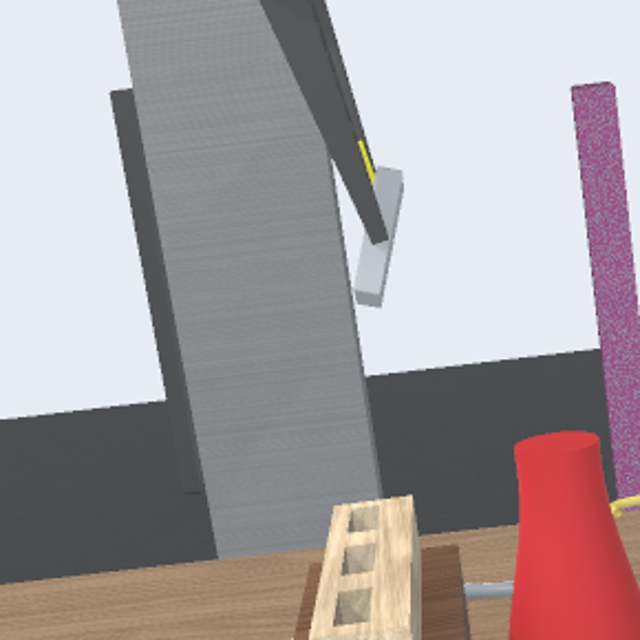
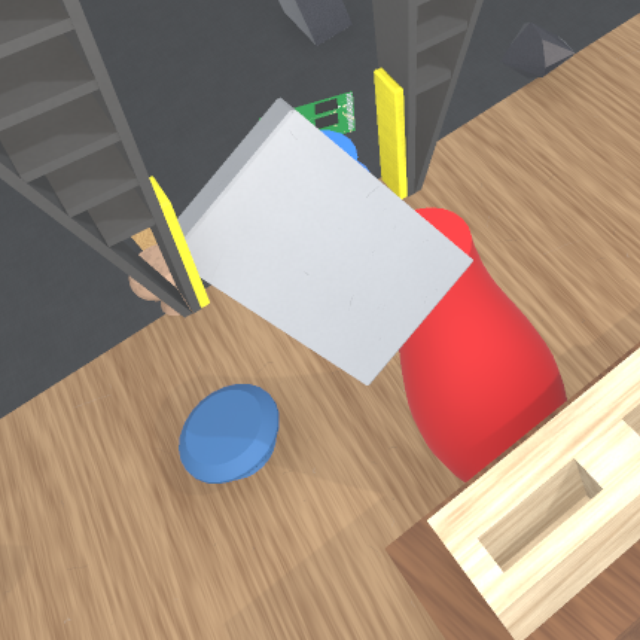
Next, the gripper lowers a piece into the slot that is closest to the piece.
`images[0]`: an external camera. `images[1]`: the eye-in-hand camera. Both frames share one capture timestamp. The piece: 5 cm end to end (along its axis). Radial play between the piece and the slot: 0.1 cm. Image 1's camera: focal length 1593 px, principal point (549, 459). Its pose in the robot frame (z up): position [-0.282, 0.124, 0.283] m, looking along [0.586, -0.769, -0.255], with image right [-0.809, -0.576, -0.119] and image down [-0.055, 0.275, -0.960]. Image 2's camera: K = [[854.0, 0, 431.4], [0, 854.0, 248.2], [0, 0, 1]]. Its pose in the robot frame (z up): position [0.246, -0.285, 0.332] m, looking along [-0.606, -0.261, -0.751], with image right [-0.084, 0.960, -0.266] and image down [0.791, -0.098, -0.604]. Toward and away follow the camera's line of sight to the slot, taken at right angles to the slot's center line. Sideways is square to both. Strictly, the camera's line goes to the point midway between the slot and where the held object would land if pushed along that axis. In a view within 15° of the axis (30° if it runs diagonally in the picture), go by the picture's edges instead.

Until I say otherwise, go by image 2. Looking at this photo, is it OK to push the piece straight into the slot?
Not yet. Tilt the piece's back end 22° right and 14° closer to the camera, pivoting on its leading end. Shift the piece 6.3 mm right and 13.3 mm closer to the camera. Then guide it straight in.
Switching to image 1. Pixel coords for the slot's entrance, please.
(364, 518)
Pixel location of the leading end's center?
(367, 299)
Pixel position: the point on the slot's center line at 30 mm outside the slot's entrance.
(353, 447)
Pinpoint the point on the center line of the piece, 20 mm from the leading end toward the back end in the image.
(376, 250)
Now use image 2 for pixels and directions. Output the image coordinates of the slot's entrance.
(540, 513)
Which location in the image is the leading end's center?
(412, 313)
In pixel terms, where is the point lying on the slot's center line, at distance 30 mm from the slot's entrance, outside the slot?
(519, 469)
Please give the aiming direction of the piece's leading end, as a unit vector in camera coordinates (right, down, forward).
[0.65, 0.54, 0.54]
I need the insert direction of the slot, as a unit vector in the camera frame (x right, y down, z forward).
[0.27, 0.60, 0.75]
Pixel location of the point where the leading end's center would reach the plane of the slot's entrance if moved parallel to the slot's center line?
(500, 483)
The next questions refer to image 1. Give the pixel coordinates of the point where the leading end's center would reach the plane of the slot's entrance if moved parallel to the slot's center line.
(399, 511)
